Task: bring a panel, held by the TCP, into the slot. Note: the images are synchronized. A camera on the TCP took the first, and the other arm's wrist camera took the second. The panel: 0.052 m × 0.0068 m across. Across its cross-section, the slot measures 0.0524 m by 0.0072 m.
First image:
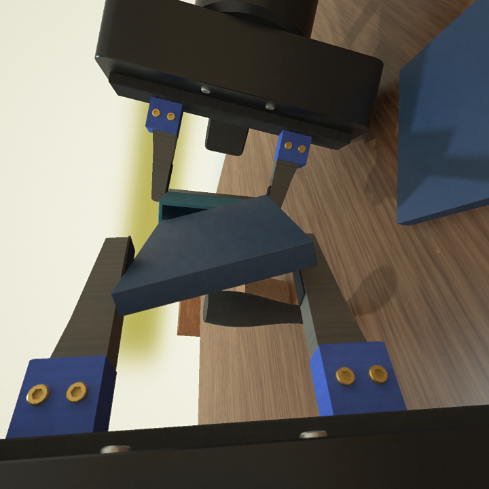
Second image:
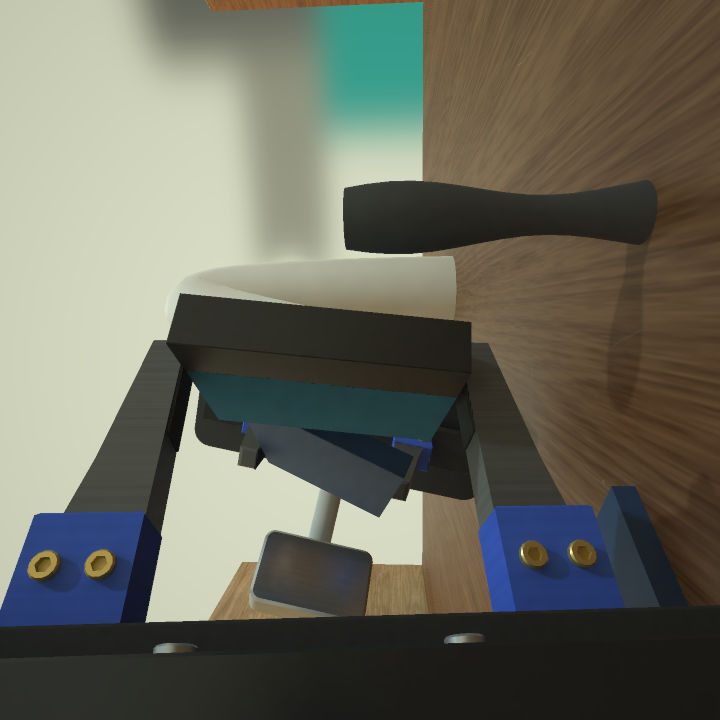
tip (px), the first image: (214, 214)
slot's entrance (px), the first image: (216, 217)
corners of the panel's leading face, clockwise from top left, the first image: (159, 221), (266, 194), (269, 208), (163, 235)
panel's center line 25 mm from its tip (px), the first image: (215, 227)
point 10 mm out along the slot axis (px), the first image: (216, 221)
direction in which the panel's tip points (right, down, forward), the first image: [-0.08, -0.28, 0.96]
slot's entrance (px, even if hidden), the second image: (327, 411)
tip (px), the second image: (323, 426)
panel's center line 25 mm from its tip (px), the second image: (324, 449)
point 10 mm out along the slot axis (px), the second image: (327, 422)
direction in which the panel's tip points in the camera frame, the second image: [0.05, -0.41, -0.91]
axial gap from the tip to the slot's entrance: 6 mm
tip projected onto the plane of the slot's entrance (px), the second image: (322, 419)
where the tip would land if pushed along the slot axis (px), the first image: (214, 212)

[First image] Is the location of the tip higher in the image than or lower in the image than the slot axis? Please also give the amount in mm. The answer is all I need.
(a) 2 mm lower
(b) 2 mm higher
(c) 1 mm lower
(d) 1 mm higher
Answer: b

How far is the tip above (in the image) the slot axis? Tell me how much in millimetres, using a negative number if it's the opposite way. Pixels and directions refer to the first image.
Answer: 2

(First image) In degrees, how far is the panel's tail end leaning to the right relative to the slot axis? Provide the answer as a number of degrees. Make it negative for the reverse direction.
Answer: -1

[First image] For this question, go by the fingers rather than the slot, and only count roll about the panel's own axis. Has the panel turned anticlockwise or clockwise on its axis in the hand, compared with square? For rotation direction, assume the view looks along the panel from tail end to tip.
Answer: anticlockwise

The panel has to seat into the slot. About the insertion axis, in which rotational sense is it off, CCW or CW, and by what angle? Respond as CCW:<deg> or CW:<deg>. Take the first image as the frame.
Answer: CCW:20

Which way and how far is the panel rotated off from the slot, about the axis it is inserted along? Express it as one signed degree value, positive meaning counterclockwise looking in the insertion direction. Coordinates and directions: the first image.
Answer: +20°

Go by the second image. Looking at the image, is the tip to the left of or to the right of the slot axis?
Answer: left

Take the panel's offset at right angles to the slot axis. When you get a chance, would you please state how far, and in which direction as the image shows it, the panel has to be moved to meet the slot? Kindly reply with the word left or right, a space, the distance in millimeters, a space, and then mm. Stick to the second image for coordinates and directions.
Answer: right 1 mm
